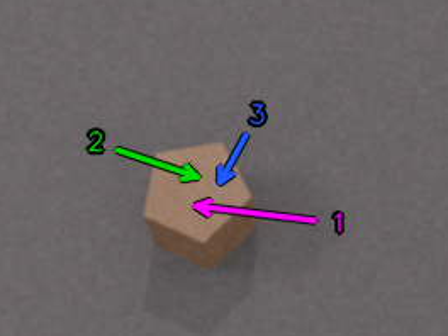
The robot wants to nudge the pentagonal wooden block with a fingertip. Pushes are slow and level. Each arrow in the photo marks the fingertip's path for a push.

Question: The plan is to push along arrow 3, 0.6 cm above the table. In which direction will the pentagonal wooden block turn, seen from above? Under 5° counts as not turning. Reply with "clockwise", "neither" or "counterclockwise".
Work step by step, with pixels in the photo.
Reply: The push goes from (245, 135) to (220, 182).
In the photo, it goes mostly down.
The center of mass is at (199, 205). Projected to the push's height, it's at (202, 214).
The push's line passes through the center of mass.
Pushing down, through the center of mass, slides it with almost no turn.
Answer: neither
